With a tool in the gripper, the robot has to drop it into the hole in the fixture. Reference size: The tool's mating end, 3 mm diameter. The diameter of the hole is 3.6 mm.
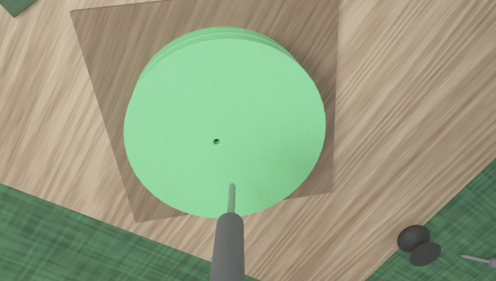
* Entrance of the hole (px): x=216, y=142
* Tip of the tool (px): x=232, y=182
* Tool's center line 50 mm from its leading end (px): x=229, y=241
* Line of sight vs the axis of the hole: 29°
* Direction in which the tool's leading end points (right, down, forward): [-0.02, -0.27, 0.96]
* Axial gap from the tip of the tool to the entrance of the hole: 48.3 mm
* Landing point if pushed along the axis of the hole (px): x=224, y=133
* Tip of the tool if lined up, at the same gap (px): x=223, y=192
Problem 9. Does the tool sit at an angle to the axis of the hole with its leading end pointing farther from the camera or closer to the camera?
Farther
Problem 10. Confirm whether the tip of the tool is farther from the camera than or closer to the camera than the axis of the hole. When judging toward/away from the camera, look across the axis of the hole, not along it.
Closer
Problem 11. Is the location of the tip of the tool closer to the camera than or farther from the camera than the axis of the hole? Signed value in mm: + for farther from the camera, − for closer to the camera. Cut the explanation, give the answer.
-4.8
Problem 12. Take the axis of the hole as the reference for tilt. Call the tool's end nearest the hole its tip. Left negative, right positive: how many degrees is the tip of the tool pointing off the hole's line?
5°
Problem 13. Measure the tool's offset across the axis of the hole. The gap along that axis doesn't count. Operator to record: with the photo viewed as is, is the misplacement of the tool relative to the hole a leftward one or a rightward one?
Rightward
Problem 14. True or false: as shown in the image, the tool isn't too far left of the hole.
True
